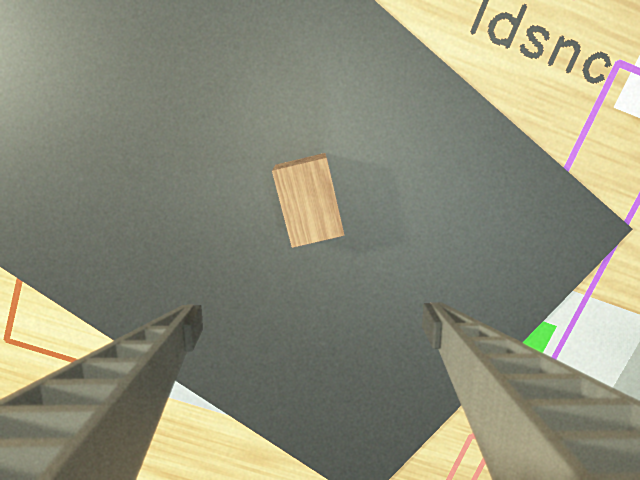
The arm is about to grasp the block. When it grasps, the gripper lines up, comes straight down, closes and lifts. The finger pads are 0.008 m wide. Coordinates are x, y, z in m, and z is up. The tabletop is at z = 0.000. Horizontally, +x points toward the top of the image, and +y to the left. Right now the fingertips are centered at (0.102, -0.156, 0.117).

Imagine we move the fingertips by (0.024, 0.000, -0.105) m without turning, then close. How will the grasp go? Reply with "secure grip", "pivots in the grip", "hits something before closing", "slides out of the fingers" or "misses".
secure grip

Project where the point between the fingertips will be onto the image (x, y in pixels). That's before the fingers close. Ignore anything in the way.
(311, 182)

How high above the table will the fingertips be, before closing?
0.012 m
